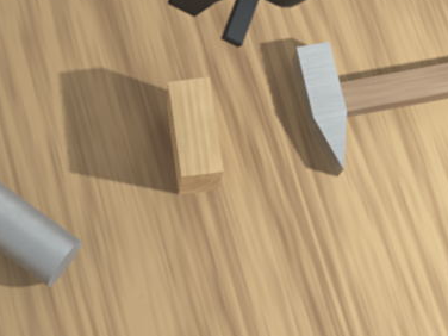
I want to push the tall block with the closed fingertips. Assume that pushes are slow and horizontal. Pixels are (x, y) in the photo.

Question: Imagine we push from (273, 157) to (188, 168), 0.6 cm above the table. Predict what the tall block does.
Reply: It slides, and turns clockwise by about 40° (seen from above).
